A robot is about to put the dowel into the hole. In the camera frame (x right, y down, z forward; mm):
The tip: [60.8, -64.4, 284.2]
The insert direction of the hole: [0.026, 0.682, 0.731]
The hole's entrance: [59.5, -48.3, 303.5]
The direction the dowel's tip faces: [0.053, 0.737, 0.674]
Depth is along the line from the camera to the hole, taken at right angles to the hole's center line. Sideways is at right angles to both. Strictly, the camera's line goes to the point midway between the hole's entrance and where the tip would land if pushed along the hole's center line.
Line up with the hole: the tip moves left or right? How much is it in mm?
left, 2 mm
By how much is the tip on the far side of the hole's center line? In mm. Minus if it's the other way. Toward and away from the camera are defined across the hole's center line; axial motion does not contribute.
-1
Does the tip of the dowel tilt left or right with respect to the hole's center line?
right
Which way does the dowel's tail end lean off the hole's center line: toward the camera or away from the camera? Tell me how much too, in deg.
away, 4°
